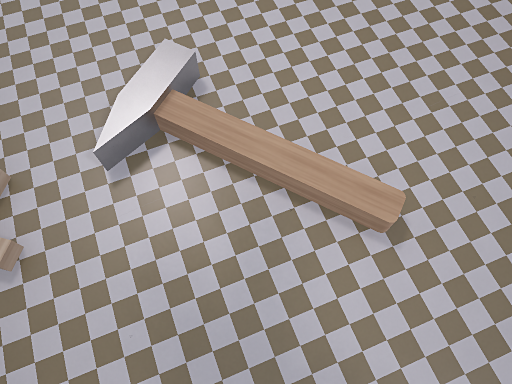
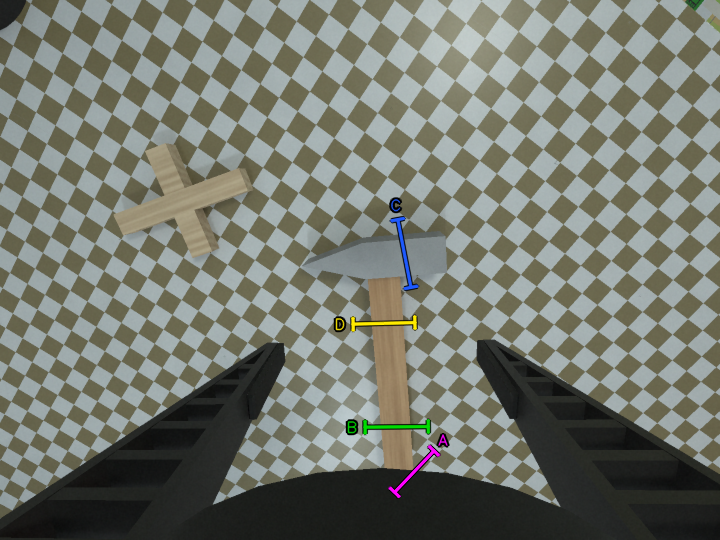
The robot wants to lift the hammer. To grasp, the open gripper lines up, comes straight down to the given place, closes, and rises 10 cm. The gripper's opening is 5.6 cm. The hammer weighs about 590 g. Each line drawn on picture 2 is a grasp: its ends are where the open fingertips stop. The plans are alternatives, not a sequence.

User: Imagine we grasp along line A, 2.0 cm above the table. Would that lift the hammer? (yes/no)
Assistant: no

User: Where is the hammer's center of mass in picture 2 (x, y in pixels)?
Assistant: (387, 268)

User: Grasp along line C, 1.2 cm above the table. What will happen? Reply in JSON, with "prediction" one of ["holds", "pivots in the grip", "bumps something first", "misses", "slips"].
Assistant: {"prediction": "holds"}
